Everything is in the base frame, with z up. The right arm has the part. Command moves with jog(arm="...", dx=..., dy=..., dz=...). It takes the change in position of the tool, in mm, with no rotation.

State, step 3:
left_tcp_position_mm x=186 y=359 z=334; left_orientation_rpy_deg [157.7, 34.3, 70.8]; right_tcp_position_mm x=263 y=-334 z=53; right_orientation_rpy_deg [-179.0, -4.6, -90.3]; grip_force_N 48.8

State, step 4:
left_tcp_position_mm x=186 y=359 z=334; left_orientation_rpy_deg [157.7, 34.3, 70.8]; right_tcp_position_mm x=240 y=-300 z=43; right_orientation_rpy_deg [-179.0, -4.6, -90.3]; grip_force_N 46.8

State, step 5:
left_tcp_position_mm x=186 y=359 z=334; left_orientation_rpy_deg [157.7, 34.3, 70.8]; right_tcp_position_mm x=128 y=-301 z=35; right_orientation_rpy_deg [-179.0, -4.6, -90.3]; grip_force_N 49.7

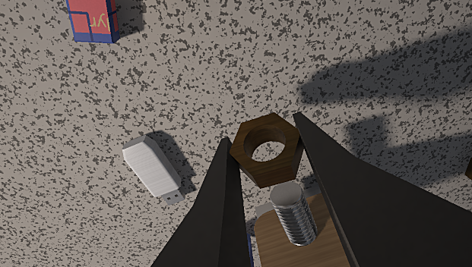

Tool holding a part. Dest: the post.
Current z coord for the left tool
334 mm
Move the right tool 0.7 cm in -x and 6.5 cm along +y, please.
jog(arm="right", dx=-7, dy=65, dz=0)
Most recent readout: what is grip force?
49.7 N
